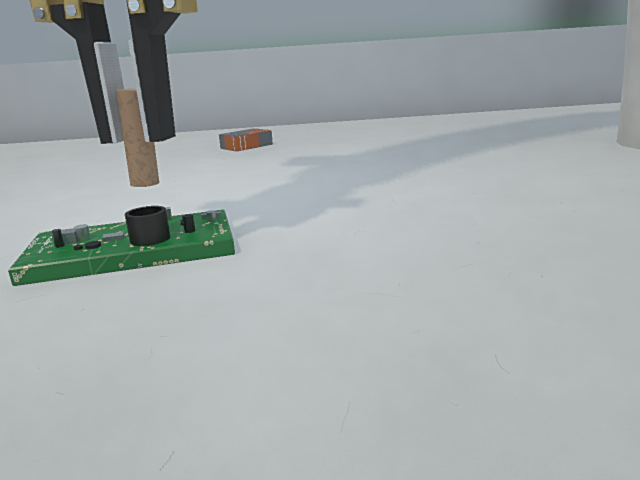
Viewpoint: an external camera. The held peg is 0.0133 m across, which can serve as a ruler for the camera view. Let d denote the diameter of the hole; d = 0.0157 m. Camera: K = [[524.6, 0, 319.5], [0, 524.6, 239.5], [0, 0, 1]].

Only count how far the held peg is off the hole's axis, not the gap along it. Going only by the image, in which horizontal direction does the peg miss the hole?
Rightward
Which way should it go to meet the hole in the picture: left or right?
Left
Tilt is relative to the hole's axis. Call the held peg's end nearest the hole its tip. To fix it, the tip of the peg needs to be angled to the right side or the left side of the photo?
It needs to be angled to the right side.
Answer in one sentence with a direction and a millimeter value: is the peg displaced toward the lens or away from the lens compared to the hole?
It is displaced 4 mm toward the lens.
